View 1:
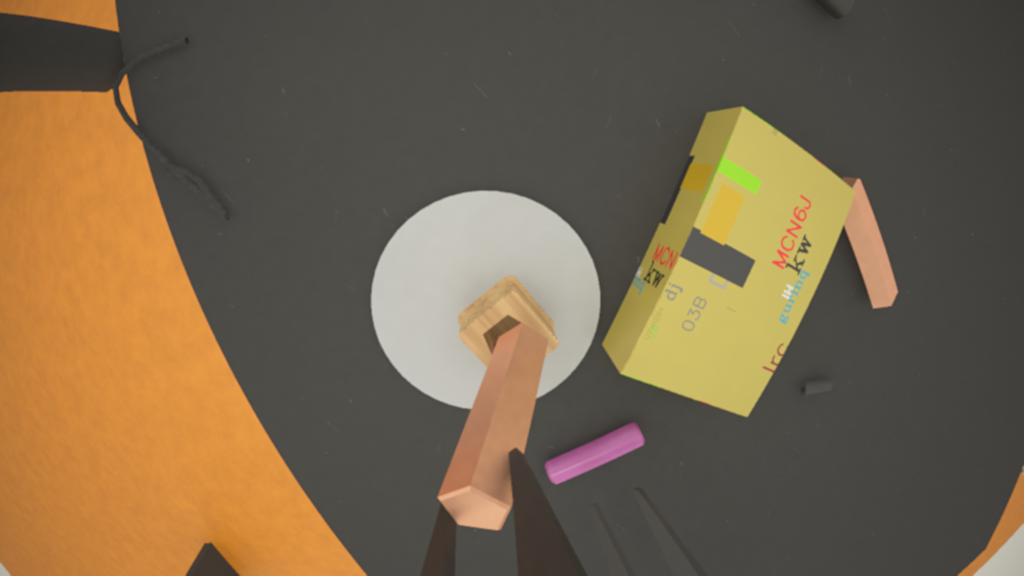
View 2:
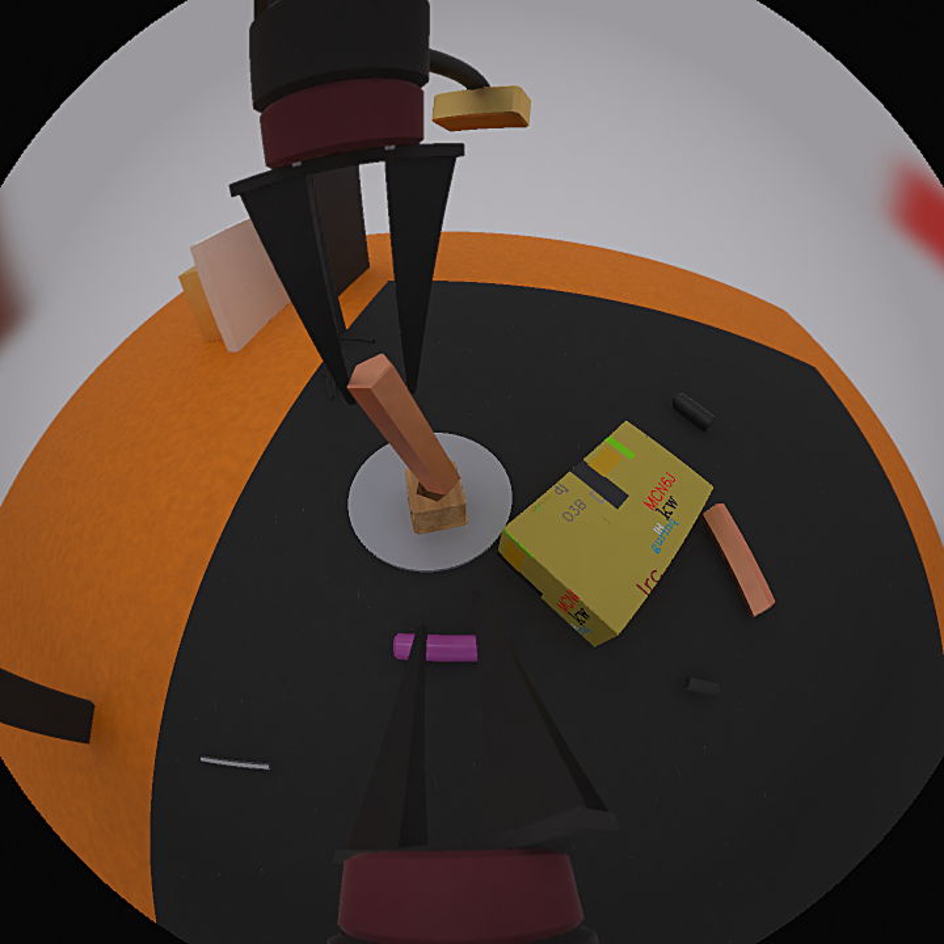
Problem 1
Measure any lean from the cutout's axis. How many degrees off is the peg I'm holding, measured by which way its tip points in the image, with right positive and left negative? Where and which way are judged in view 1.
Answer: 16°
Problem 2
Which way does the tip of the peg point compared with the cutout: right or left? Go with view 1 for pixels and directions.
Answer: Right
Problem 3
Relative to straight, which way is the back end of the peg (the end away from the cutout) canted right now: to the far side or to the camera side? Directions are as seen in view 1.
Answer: Far side
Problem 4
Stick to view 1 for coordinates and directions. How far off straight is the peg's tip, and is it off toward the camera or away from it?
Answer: 9°, toward the camera
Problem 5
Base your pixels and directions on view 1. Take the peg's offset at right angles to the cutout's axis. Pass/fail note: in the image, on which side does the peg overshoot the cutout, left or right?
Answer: Right
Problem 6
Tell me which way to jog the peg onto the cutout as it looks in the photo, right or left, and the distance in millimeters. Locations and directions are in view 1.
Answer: Left, 8 millimeters
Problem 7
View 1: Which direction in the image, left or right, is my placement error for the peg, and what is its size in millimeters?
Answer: Right, 8 mm
